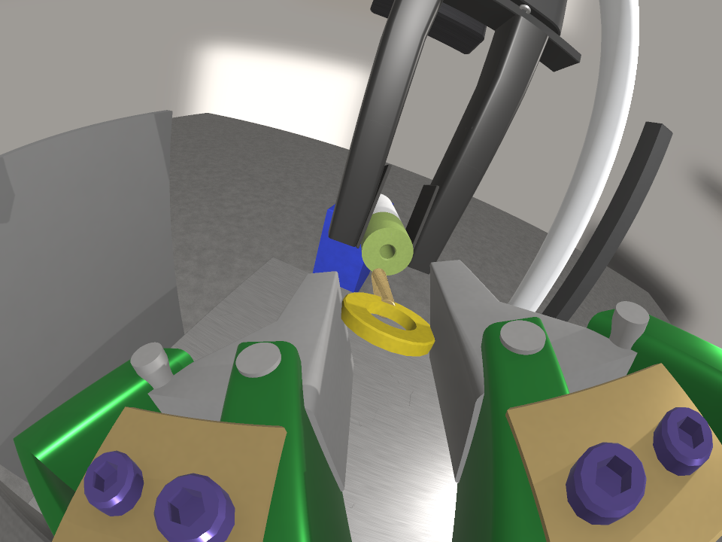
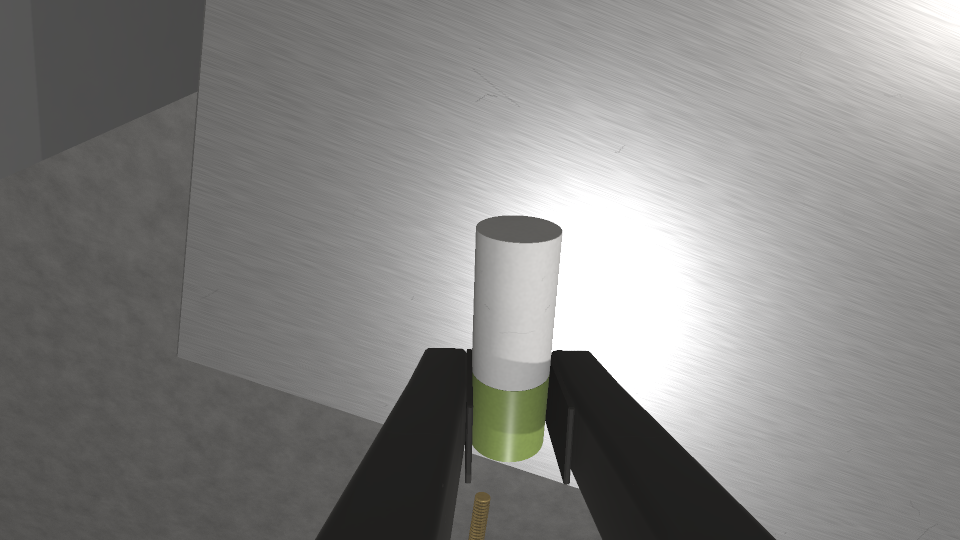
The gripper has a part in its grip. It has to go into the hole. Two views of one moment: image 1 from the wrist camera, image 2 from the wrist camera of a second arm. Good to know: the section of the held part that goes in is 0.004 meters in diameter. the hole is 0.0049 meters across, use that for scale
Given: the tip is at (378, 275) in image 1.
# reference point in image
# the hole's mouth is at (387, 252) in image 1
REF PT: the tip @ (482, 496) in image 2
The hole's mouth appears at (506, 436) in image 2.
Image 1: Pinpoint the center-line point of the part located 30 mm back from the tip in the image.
(388, 320)
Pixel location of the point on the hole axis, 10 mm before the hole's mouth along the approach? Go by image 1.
(391, 265)
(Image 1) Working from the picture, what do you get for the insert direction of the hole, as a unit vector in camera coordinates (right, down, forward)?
[-0.03, -0.45, 0.89]
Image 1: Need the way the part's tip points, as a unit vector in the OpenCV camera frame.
[0.00, -0.25, 0.97]
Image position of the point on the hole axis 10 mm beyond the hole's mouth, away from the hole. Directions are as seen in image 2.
(504, 470)
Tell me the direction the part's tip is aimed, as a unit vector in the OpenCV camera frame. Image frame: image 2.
[0.13, -0.97, -0.20]
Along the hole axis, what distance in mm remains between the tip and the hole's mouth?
18 mm
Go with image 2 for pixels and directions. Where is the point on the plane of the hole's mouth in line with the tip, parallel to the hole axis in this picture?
(485, 435)
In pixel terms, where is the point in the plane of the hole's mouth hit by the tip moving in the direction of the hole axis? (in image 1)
(373, 248)
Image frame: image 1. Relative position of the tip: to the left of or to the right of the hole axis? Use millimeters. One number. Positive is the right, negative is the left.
-4
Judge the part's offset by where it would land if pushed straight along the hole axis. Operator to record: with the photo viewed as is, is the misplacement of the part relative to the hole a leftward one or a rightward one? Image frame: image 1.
Leftward
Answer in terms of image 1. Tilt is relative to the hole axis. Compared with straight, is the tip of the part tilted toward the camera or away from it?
The tip is tilted 12.5° away from the camera.
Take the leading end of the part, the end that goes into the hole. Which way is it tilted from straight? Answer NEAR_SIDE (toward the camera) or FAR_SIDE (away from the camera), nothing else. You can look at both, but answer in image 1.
FAR_SIDE
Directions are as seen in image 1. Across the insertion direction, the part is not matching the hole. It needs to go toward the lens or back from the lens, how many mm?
Back from the lens, 2 mm.
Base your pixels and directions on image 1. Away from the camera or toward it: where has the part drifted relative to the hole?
Toward it
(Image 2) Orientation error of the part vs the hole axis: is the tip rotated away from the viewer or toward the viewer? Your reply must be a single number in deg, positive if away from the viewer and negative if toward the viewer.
11.4
